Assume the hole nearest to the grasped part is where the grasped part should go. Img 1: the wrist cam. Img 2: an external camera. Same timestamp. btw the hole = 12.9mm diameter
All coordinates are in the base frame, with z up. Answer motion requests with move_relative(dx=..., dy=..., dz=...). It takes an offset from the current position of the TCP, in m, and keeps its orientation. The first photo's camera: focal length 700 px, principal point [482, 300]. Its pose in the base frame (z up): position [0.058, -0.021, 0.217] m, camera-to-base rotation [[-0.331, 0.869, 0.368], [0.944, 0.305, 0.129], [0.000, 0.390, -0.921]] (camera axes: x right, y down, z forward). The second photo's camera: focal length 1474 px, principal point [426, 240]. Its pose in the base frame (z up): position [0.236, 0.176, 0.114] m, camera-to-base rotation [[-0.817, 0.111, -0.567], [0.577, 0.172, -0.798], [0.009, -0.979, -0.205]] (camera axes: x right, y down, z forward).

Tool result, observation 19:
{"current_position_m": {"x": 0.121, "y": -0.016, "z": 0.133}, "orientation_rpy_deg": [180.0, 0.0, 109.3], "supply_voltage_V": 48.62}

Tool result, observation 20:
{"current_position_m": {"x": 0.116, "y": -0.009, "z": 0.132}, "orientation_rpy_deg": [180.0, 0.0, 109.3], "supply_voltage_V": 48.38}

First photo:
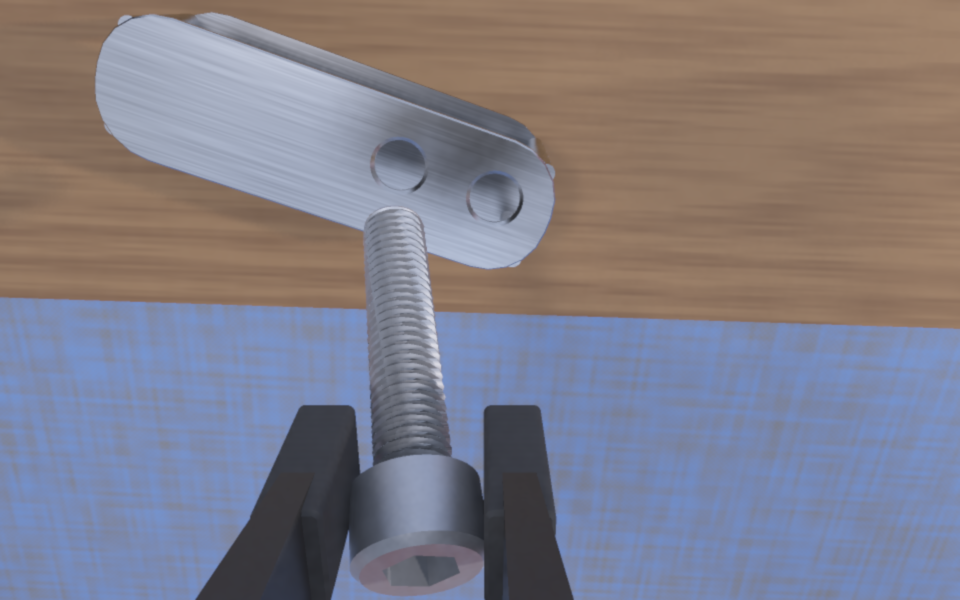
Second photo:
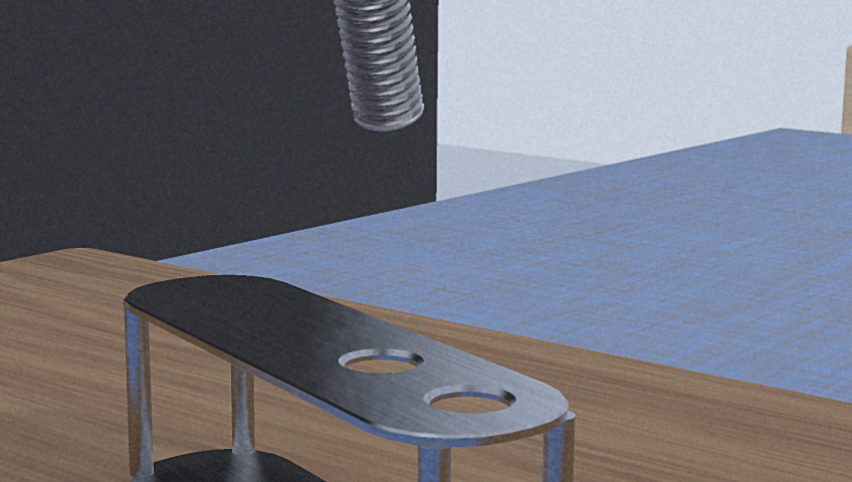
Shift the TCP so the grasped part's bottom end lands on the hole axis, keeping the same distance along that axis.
move_relative(dx=-0.001, dy=-0.004, dz=0.000)
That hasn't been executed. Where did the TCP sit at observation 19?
{"x": 0.121, "y": -0.016, "z": 0.133}
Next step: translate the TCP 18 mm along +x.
move_relative(dx=0.018, dy=0.000, dz=0.000)
